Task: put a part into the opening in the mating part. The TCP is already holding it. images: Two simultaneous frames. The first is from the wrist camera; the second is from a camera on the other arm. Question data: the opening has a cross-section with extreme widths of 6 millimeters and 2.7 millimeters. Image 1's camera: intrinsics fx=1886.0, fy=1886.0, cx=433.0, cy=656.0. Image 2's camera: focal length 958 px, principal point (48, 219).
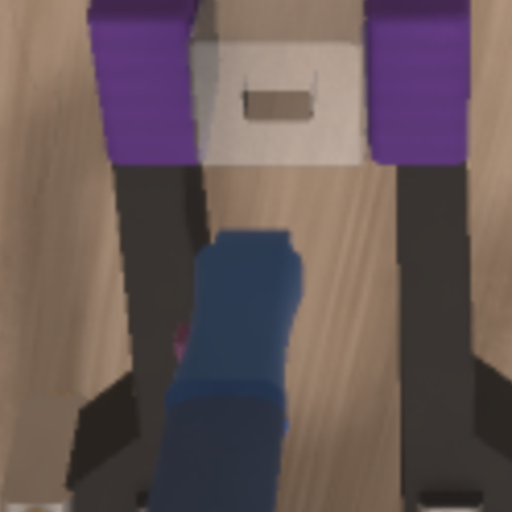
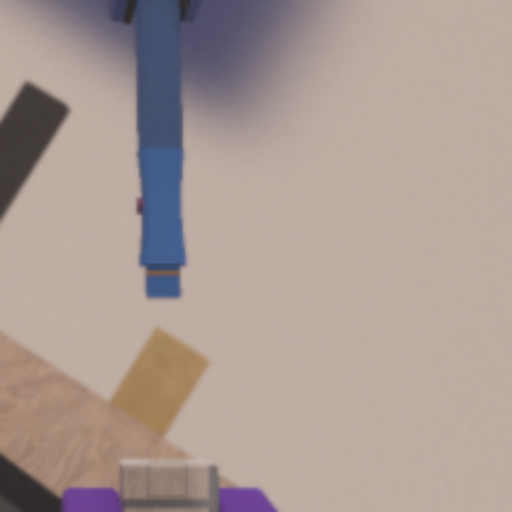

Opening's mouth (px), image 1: (277, 106)
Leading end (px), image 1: (254, 243)
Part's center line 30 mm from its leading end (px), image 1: (219, 456)
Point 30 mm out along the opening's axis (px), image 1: (251, 263)
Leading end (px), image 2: (163, 297)
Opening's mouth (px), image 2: (166, 462)
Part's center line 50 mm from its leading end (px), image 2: (157, 13)
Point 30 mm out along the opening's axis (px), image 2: (162, 277)
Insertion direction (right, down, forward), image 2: [0.00, 0.99, -0.17]
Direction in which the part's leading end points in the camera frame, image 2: [0.00, 0.99, -0.17]
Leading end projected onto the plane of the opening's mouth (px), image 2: (166, 462)
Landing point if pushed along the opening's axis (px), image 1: (277, 106)
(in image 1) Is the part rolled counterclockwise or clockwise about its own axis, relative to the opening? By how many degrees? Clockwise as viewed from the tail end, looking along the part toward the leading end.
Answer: 0°
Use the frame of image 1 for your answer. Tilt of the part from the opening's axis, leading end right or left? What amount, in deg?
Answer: 0°
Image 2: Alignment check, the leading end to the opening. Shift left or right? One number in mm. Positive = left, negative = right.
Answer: 0.0
